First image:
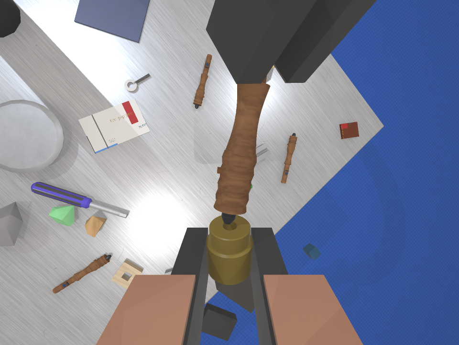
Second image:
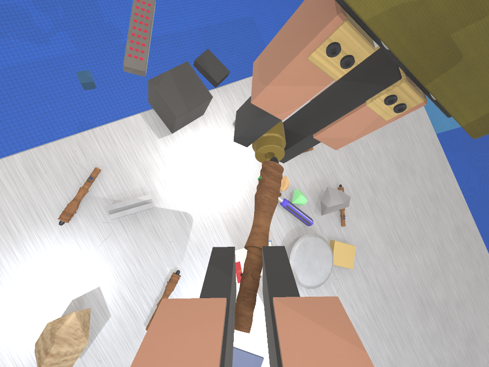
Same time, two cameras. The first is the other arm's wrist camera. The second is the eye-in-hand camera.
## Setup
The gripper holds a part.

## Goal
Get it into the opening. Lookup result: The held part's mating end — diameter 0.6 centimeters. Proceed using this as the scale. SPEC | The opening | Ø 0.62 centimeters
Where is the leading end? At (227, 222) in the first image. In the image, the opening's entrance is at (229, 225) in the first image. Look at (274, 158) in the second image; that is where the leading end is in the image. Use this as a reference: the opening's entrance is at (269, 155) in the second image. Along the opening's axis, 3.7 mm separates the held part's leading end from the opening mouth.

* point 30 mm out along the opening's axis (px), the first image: (230, 160)
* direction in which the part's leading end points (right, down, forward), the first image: [-0.17, 0.96, 0.24]
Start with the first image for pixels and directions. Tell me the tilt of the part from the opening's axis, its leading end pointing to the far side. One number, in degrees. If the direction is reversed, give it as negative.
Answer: -10
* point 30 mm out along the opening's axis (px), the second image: (273, 199)
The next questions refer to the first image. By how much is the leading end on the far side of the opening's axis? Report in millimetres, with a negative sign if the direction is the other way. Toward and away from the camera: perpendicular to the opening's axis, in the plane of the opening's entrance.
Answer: -2.7
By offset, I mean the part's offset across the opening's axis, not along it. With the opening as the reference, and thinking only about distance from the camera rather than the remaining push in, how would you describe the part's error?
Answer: Closer to the camera than the target
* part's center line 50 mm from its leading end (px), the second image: (258, 241)
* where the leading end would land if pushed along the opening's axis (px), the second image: (274, 153)
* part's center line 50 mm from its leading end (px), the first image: (251, 95)
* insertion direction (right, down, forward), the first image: [-0.01, 0.91, 0.41]
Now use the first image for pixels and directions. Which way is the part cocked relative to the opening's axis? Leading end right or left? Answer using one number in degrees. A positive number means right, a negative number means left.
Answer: -9
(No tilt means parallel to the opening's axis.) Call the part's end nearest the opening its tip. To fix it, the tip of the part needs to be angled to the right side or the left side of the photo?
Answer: It needs to be angled to the right side.
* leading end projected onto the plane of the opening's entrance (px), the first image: (227, 229)
